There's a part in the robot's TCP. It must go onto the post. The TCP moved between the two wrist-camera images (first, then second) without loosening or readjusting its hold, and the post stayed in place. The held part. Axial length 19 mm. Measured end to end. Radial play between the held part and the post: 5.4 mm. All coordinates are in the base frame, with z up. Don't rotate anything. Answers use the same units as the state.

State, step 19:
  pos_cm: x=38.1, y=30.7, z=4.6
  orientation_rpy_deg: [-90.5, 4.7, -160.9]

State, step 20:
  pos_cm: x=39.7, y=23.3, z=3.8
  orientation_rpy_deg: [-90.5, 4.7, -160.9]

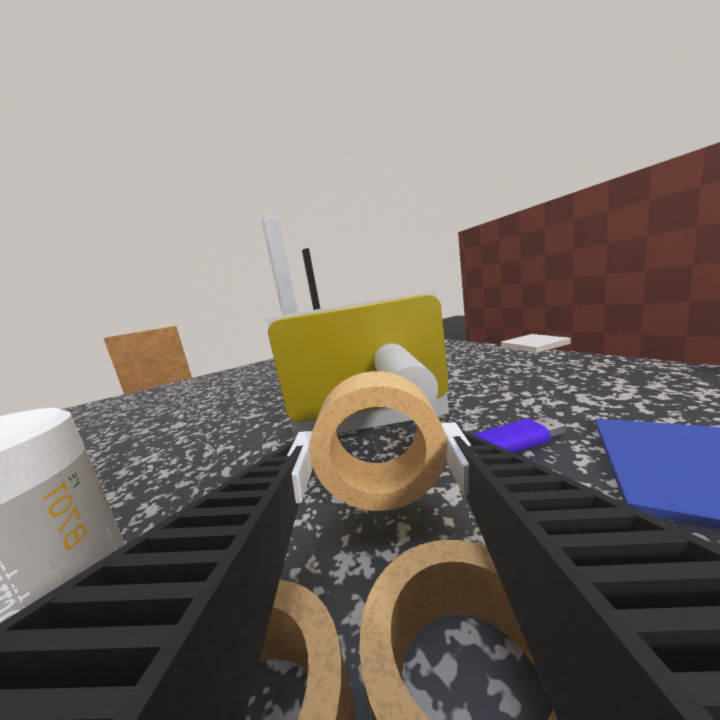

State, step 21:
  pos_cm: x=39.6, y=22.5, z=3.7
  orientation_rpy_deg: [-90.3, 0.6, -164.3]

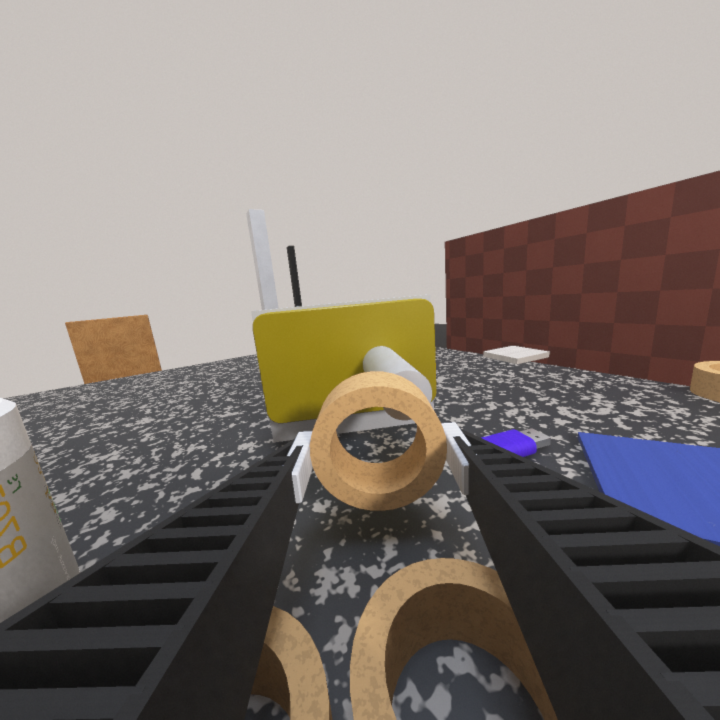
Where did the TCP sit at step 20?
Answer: x=39.7, y=23.3, z=3.8

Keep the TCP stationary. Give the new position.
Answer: x=39.6, y=22.5, z=3.7
